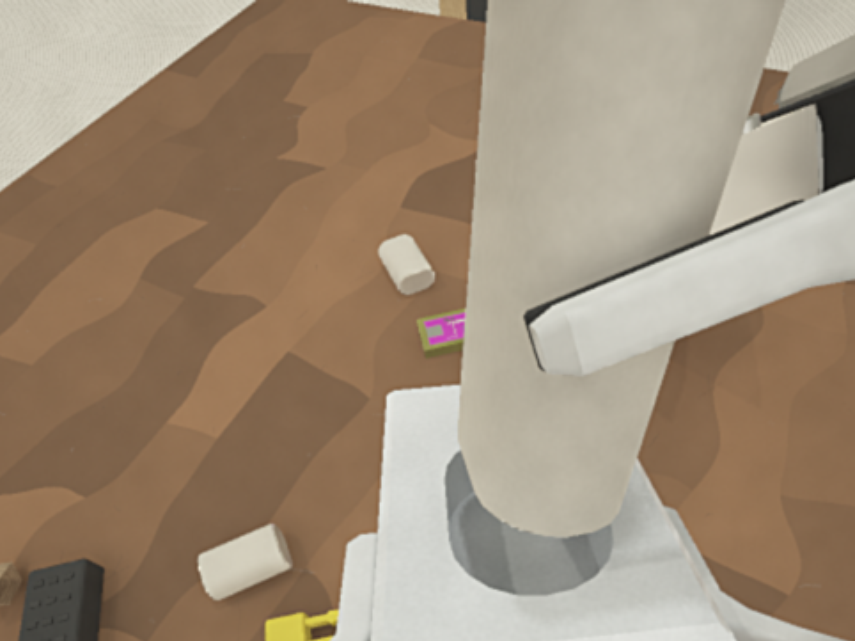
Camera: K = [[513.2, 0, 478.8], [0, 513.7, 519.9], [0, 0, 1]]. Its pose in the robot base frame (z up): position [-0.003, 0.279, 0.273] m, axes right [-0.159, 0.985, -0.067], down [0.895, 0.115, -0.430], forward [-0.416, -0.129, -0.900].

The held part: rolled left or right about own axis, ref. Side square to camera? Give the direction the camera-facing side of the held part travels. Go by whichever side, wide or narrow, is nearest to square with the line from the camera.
Right
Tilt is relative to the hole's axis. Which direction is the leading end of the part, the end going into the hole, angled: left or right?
left
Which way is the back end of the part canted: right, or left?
It's canted right.
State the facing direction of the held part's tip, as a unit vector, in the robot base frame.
[0.46, -0.08, -0.89]
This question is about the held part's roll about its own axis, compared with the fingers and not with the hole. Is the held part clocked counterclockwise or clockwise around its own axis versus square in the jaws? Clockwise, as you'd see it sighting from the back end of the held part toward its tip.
Counterclockwise
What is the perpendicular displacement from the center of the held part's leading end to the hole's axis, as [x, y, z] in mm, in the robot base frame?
[1.2, -1.0, 0.4]
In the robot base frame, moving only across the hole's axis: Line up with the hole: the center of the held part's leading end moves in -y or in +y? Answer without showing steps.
-y
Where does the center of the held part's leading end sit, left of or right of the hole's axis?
Right
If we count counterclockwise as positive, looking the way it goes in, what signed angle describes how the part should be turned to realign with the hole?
-5.6°
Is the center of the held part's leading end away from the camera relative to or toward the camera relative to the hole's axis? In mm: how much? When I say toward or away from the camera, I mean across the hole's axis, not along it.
Away, 1.1 mm
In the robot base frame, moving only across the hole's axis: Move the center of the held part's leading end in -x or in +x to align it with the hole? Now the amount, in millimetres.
+x, 1.2 mm
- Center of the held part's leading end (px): (531, 468)
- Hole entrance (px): (522, 500)
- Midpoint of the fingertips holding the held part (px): (506, 318)
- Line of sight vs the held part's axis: 58.4°
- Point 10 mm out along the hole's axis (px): (523, 437)
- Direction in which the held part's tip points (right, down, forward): [-0.09, 0.78, 0.62]
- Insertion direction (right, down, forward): [0.05, 0.73, 0.68]
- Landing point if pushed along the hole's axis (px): (530, 495)
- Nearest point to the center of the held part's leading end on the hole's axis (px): (523, 474)
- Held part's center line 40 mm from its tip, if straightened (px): (543, 46)
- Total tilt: 9.3°
